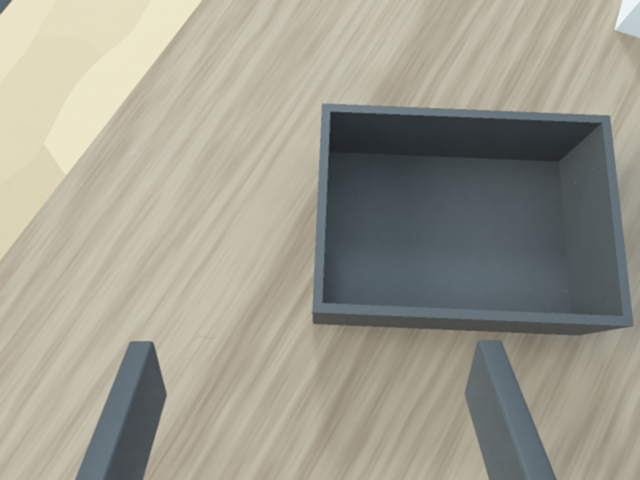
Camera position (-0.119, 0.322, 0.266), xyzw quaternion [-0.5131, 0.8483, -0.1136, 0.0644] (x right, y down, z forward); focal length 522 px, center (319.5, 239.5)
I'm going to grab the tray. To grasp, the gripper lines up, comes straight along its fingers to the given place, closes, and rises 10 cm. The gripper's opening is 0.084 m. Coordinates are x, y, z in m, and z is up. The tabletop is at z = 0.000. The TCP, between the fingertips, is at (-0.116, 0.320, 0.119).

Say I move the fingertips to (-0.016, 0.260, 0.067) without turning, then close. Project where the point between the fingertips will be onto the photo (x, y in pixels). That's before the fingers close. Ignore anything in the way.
(334, 88)

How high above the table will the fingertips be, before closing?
0.067 m

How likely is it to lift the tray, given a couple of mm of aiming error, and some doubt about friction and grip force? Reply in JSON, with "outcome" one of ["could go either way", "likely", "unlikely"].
{"outcome": "unlikely"}

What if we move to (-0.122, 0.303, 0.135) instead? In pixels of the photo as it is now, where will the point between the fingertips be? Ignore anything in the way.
(388, 355)

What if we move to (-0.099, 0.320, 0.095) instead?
(292, 321)

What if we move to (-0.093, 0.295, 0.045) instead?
(344, 292)

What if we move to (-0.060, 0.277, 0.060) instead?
(346, 199)

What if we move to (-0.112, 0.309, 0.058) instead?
(336, 349)

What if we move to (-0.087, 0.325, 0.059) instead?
(271, 310)

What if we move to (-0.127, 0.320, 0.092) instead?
(332, 402)
